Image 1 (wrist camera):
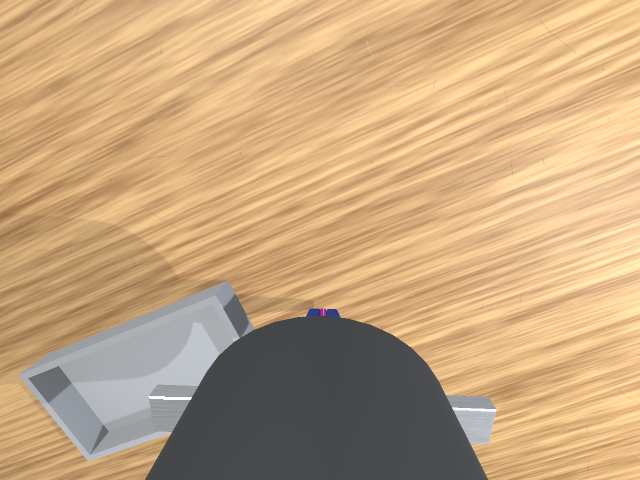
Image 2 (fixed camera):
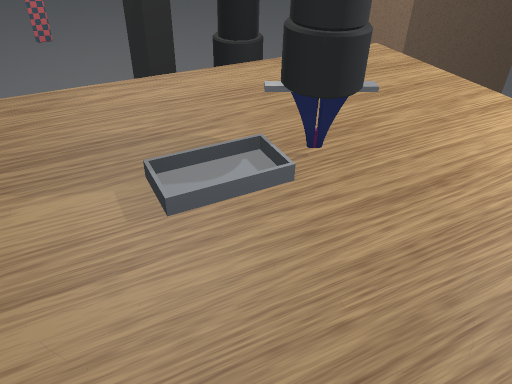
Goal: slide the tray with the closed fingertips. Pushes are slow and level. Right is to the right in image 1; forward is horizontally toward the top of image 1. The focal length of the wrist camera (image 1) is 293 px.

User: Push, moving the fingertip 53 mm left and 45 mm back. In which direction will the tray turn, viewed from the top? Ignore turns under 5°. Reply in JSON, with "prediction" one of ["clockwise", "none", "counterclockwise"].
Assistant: {"prediction": "clockwise"}

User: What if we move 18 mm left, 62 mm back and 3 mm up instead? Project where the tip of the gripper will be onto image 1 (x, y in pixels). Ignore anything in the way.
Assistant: (292, 409)

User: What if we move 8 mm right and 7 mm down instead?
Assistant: (338, 306)
